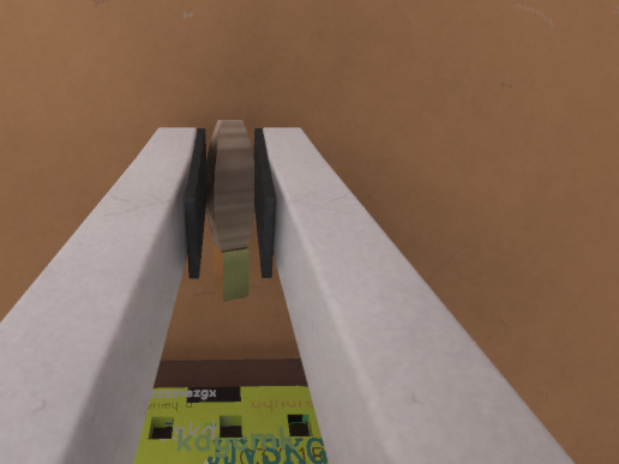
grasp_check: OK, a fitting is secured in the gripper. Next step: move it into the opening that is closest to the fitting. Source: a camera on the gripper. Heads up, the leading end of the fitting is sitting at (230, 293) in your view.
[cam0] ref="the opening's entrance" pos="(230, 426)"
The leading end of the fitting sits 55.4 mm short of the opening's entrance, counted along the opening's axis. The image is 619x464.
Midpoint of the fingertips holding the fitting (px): (230, 160)
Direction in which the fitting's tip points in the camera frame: [0.00, 0.98, 0.22]
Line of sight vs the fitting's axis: 63°
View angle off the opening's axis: 32°
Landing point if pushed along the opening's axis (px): (231, 419)
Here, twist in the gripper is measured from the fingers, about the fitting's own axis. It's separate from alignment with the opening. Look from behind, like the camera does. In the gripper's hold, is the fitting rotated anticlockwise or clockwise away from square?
It's rotated anticlockwise by 23 degrees.
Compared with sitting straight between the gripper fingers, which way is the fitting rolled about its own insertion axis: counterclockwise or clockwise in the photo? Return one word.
counterclockwise
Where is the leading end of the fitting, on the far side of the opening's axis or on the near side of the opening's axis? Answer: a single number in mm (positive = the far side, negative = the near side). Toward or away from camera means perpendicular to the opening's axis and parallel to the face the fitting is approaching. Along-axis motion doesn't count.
2.2
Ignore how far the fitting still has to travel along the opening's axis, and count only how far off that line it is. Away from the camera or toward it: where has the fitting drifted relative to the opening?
Away from it
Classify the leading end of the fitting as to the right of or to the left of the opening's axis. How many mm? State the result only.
Right, 0.1 mm
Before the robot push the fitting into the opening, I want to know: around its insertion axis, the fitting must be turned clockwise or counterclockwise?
Clockwise
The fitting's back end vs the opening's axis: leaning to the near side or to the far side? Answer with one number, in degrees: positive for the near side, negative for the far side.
-16
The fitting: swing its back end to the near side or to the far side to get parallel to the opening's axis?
Near side
